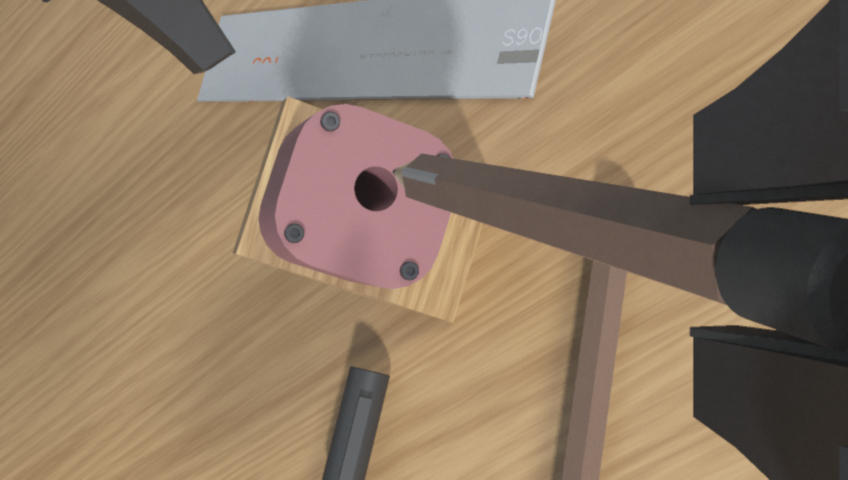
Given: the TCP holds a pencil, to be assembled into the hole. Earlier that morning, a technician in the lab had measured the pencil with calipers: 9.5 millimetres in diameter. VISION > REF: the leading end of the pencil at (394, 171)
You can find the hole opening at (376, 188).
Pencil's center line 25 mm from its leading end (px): (432, 181)
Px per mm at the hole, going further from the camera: 4.4
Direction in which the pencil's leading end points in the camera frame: [-0.30, -0.14, 0.95]
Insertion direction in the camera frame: [-0.31, 0.00, 0.95]
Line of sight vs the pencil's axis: 16 degrees
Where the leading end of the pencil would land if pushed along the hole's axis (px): (370, 177)
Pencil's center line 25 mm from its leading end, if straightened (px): (434, 161)
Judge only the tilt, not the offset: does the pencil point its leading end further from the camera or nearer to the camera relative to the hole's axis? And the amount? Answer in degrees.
2 degrees further
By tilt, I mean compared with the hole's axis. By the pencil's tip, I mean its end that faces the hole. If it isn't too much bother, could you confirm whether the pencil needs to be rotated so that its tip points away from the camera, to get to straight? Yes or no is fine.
No
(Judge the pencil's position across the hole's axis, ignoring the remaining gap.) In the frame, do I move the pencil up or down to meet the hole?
down
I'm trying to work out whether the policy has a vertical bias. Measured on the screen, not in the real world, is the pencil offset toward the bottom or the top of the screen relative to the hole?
Top
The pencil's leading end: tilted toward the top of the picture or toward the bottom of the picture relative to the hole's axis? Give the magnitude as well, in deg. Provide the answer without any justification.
8 degrees up
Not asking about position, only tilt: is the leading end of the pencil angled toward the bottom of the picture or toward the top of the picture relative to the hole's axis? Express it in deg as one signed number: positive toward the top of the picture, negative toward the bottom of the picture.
8
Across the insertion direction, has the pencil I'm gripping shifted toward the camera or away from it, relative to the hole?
It has shifted toward the camera.
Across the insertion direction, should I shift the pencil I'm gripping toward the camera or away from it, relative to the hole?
I should shift it away from the camera.
